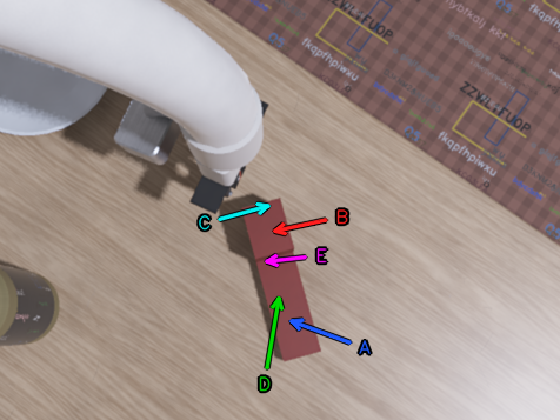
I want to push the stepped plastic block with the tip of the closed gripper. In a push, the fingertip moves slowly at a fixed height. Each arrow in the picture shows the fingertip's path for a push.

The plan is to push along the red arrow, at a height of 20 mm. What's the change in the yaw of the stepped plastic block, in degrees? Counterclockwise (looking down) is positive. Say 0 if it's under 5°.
20
